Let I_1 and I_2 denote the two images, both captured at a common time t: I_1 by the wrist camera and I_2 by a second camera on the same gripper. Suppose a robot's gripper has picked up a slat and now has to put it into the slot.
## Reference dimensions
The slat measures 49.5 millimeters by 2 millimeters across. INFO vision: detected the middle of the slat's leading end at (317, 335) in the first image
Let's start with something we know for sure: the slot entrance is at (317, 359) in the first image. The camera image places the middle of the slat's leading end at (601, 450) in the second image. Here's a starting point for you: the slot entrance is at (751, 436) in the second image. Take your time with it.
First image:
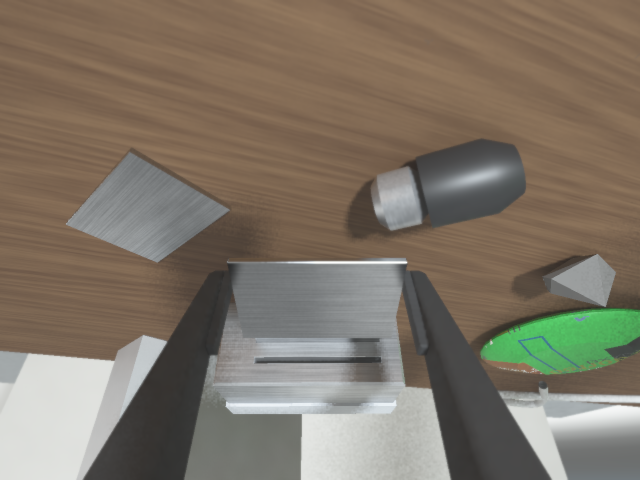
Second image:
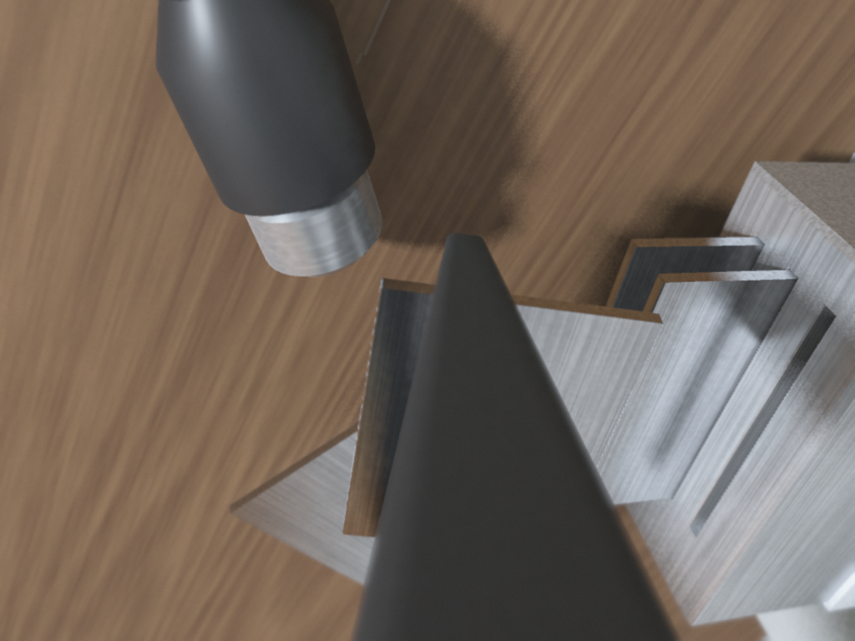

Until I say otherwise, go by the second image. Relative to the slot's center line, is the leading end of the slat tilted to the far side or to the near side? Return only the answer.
near side
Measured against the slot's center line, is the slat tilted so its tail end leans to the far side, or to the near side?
far side
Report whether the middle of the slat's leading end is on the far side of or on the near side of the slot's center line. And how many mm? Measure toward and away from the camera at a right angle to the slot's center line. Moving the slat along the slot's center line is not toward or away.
0 mm
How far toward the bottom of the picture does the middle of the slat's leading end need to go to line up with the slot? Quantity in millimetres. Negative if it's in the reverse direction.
0
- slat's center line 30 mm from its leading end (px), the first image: (317, 273)
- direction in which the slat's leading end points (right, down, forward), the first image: [0.00, 0.77, 0.63]
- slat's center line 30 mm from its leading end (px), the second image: (395, 427)
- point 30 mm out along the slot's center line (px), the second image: (574, 453)
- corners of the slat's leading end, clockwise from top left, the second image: (660, 314), (664, 324), (556, 554), (555, 543)
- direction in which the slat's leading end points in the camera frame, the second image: [0.99, 0.12, 0.10]
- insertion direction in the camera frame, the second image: [0.96, -0.04, 0.28]
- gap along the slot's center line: 26 mm
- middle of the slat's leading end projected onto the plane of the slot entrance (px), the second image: (751, 435)
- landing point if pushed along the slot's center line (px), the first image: (318, 359)
